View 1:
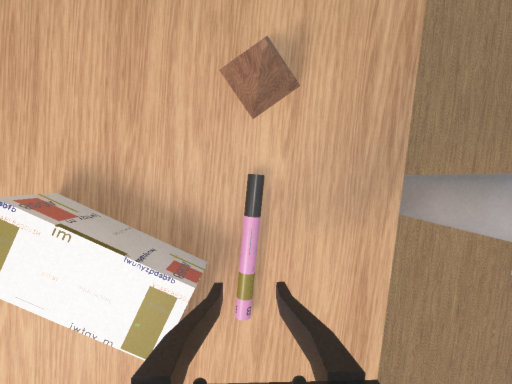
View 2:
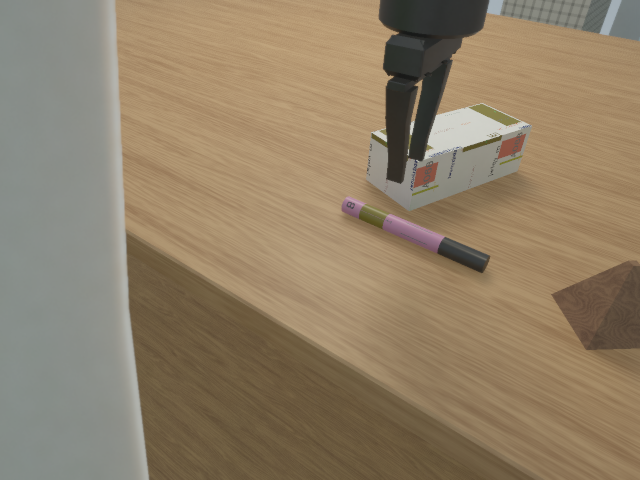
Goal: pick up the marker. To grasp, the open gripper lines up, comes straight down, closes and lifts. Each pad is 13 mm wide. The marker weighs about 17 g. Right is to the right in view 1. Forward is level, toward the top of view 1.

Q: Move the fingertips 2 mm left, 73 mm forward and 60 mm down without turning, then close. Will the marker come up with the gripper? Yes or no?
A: Yes
